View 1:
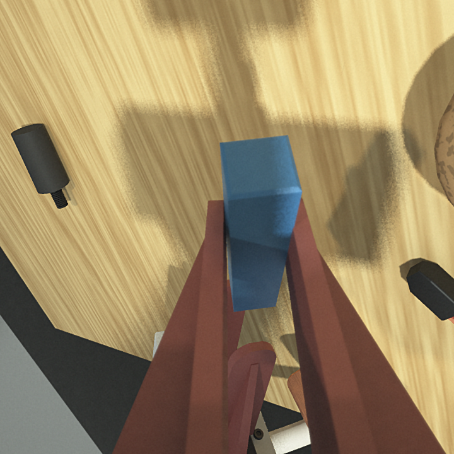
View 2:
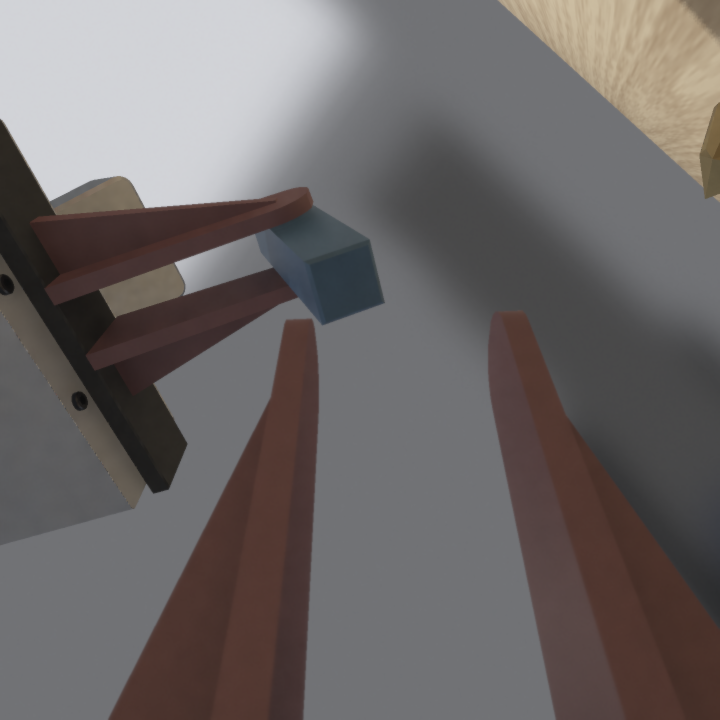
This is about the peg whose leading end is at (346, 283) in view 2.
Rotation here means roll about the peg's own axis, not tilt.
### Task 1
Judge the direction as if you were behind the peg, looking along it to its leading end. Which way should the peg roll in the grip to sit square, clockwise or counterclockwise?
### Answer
clockwise

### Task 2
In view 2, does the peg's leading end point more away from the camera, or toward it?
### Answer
toward

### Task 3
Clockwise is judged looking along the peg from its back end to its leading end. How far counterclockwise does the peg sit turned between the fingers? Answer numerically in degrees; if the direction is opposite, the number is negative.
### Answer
6

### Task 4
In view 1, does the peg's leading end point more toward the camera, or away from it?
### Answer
away
